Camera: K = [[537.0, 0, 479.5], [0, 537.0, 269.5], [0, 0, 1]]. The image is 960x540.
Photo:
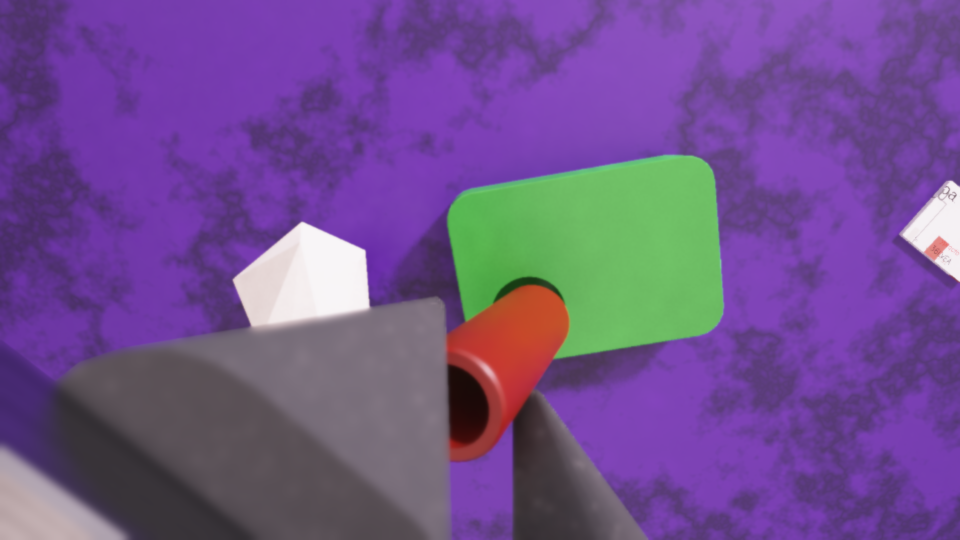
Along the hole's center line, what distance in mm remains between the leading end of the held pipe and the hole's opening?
6.7 mm
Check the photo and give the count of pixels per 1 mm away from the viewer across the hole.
2.8
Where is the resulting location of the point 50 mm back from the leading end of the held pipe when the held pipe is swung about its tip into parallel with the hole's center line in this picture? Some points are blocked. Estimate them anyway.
(554, 387)
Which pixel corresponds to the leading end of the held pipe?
(533, 321)
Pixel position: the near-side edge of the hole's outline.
(517, 278)
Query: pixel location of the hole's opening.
(528, 312)
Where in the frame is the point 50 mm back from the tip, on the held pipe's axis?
(487, 366)
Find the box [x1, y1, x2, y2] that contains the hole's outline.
[491, 276, 565, 347]
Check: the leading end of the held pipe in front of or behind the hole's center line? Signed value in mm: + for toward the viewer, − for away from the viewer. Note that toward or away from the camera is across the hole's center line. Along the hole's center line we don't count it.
-1.1
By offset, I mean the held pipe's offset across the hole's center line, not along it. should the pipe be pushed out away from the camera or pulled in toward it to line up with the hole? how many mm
pulled in toward the camera, 1.1 mm
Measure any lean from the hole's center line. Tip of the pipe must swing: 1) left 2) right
1
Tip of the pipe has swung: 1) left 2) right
2
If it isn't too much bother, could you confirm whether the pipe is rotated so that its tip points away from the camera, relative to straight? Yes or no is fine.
Yes
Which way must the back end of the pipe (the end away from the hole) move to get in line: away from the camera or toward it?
Away from the camera
